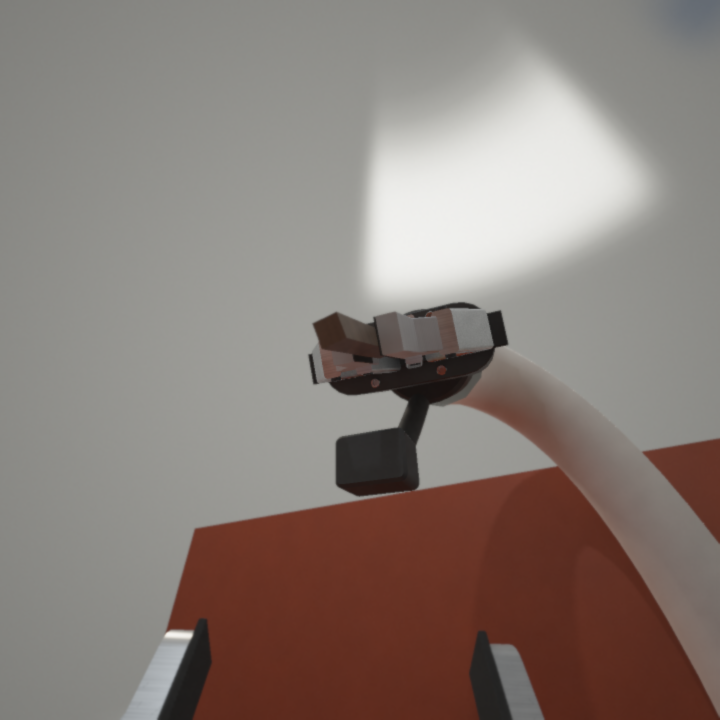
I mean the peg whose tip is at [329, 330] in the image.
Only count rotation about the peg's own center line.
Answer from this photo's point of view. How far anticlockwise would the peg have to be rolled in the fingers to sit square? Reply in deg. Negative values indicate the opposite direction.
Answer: -11
